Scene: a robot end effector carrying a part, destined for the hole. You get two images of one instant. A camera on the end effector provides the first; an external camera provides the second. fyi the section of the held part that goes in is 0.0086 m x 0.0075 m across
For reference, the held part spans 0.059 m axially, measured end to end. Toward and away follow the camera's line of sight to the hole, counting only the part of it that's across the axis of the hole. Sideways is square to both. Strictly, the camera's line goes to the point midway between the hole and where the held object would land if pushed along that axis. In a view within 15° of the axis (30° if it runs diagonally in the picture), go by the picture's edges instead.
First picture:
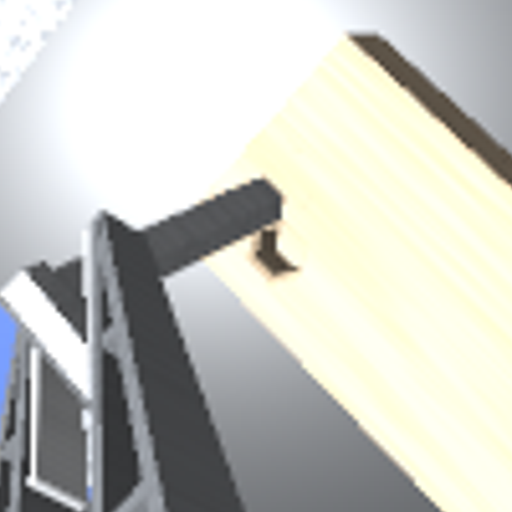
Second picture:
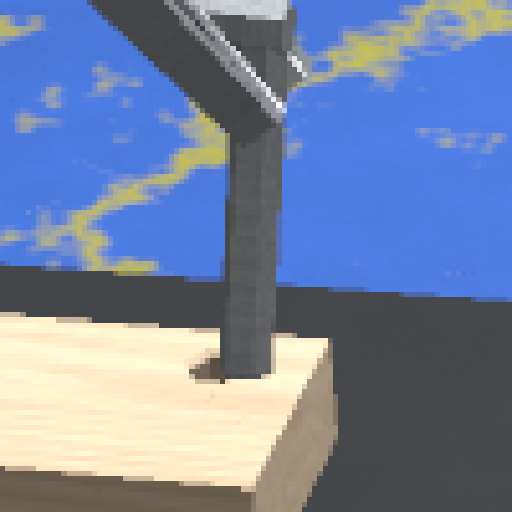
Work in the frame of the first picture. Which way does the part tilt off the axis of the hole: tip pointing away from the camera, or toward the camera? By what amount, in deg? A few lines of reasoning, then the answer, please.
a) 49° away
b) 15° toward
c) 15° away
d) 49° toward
If it were straight, the part would be seen about 22° from end-on
It's seen about 37° from end-on
Its rear end leans 37 - 22 = 15° away from the camera, so its tip points toward the camera
Answer: b

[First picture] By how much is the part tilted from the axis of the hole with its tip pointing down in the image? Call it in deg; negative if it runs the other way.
-3

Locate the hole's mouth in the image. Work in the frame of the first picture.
[278, 251]

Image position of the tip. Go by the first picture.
[264, 200]

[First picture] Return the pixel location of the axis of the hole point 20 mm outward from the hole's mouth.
[231, 273]

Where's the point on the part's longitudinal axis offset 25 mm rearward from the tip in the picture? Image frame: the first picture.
[173, 243]

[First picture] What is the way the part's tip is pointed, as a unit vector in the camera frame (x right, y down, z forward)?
[0.66, -0.23, 0.71]

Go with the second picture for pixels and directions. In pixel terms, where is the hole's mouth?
[215, 366]

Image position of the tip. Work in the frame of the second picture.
[245, 372]

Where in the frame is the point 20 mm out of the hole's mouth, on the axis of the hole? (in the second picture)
[203, 254]

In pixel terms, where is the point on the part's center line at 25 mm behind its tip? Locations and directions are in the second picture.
[252, 216]

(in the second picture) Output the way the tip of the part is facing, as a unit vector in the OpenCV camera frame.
[-0.05, 0.94, 0.35]

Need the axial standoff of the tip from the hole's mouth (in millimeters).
2.7

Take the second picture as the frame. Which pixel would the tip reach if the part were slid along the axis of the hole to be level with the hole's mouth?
[247, 387]

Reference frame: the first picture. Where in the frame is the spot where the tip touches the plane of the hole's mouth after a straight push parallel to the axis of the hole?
[270, 198]

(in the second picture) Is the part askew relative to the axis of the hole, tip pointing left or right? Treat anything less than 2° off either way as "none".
left

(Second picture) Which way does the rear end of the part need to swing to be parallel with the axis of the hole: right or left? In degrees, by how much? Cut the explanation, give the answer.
8° left
